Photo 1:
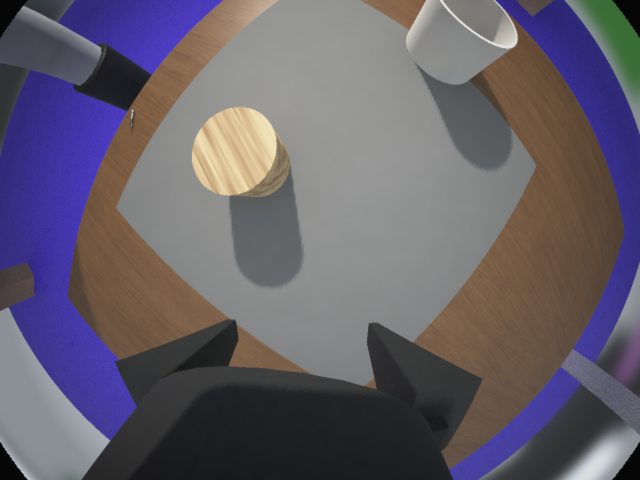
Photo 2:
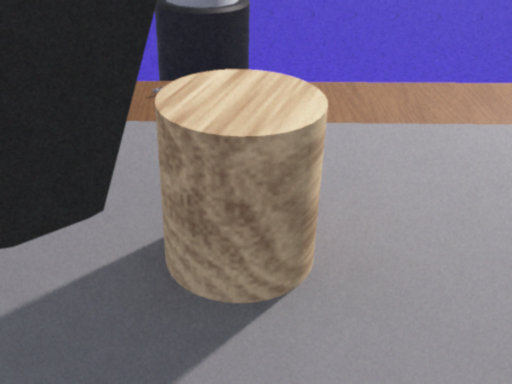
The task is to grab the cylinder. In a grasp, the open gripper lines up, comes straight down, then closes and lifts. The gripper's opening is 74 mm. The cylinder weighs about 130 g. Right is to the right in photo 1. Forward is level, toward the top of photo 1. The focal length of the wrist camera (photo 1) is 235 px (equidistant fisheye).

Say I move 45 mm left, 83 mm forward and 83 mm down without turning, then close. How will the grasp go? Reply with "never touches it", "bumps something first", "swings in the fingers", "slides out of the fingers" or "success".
success

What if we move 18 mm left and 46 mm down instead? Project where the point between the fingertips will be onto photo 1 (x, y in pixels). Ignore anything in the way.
(281, 300)

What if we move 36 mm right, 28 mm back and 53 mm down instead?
(351, 327)

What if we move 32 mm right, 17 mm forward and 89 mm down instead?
(344, 263)

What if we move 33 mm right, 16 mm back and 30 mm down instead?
(351, 329)
